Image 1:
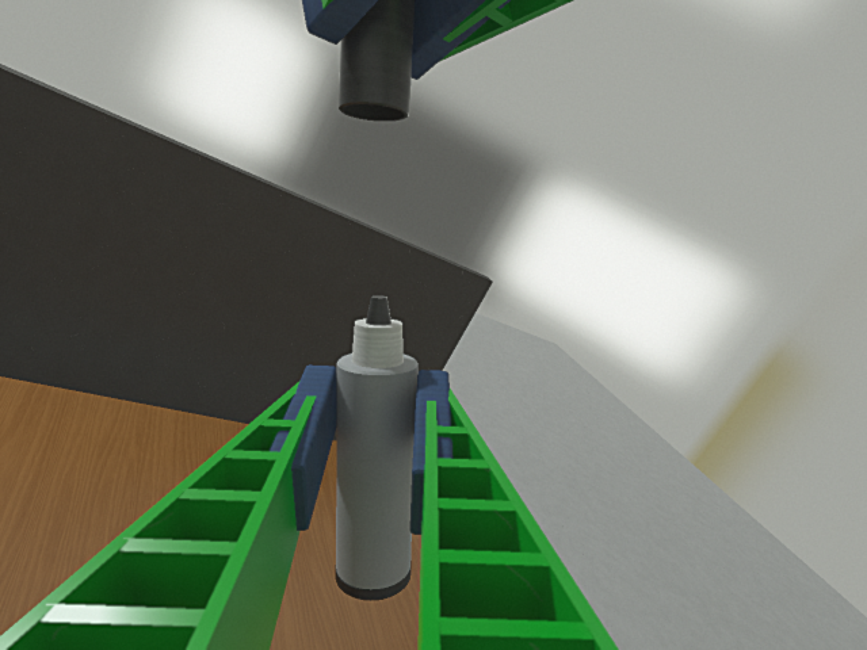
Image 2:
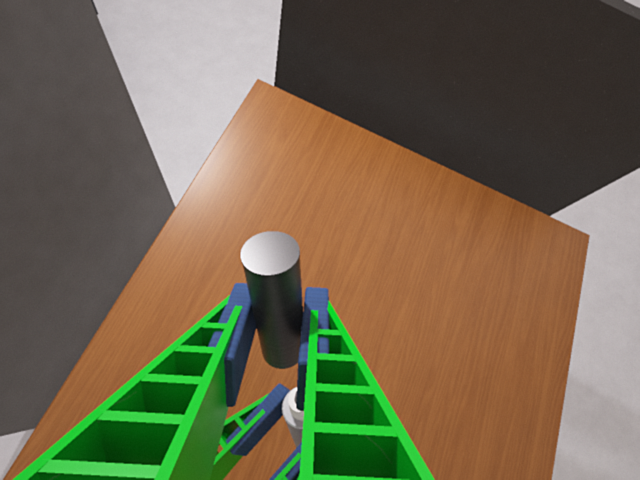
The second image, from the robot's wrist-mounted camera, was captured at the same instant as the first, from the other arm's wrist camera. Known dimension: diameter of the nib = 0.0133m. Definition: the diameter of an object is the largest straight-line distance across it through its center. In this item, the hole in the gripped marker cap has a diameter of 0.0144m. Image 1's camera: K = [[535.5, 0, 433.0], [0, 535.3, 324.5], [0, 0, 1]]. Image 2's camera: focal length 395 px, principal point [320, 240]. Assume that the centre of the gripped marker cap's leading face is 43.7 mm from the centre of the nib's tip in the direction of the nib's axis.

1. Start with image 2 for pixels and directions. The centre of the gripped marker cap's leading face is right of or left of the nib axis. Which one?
Left
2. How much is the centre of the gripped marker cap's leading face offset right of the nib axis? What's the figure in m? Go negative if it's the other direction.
-0.0013
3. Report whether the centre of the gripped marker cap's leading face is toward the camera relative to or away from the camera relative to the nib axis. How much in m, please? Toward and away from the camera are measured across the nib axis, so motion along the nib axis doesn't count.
Away, 0.0016 m
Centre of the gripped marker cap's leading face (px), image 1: [374, 113]
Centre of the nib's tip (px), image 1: [379, 297]
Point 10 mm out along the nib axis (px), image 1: [379, 257]
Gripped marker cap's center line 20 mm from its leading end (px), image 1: [377, 22]
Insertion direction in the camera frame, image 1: [-0.04, 0.98, 0.21]
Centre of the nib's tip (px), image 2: [299, 393]
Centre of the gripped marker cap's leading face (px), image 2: [283, 349]
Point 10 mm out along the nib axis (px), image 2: [297, 385]
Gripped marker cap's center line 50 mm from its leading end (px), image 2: [272, 265]
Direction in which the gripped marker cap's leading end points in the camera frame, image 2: [0.00, 0.69, 0.72]
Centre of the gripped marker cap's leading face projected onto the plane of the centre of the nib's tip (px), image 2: [295, 391]
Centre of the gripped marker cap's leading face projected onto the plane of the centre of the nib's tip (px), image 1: [371, 297]
